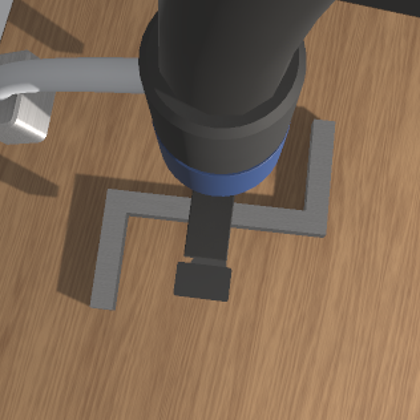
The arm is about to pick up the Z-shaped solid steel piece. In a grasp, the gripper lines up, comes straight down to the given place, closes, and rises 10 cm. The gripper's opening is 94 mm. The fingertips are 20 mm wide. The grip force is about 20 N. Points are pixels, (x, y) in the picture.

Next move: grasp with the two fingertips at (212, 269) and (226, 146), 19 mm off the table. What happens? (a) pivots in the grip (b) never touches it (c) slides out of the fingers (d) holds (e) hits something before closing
b
